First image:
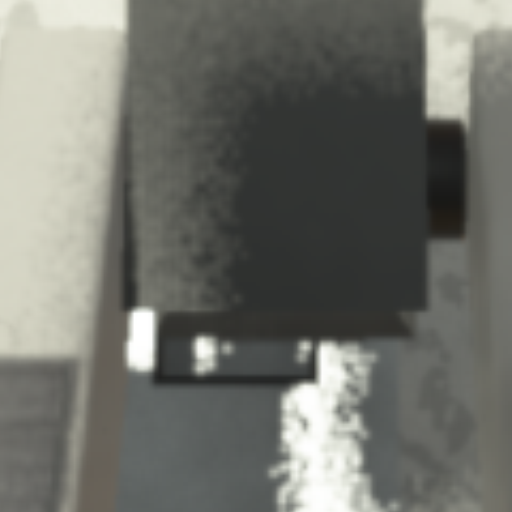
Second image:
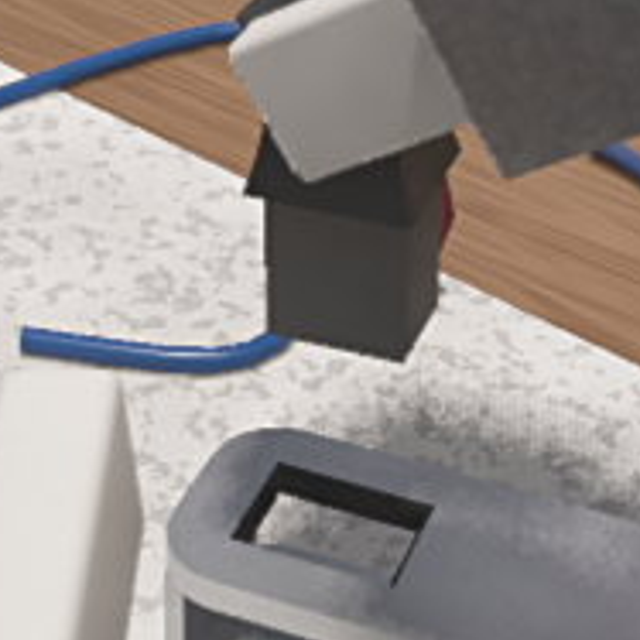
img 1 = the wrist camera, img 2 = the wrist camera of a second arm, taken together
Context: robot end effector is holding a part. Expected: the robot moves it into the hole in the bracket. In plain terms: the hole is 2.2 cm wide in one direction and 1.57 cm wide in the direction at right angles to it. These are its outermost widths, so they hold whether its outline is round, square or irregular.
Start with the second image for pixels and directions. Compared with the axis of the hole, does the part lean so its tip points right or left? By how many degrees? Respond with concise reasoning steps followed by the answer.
Tip at [352, 324]
20 mm back along its center line: [353, 195]
If it were straight, that would be at [362, 196]
The difference has a component of 8.4 px left
At about 7.88 px/mm, that's 8.4 / 7.88 = 1.1 mm
Its rear end leans asin(1.1 / 20) = 3° that way, so its tip points right
Final answer: Right, 3°
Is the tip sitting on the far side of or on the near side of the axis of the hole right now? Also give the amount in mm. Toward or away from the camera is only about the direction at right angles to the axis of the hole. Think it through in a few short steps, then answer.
Tip at [352, 324], hole at [333, 522]
Gap along the axis ≈ 29.3 mm
Pushed straight in, it lands at [340, 490]
Its miss has a component of 31.8 px to the far side
Scale that way ≈ 4.76 px/mm
Offset = 31.8 / 4.76 = 6.7 mm
Final answer: Far side, 6.7 mm
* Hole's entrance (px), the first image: [236, 268]
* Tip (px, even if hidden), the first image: [292, 235]
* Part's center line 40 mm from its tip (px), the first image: [278, 165]
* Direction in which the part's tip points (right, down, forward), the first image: [0.00, 0.28, 0.96]
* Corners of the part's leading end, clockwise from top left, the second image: [305, 285], [433, 313], [403, 364], [270, 335]
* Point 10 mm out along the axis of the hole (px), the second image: [337, 466]
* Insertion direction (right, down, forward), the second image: [-0.09, 0.82, 0.56]
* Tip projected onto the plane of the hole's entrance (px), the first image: [298, 255]
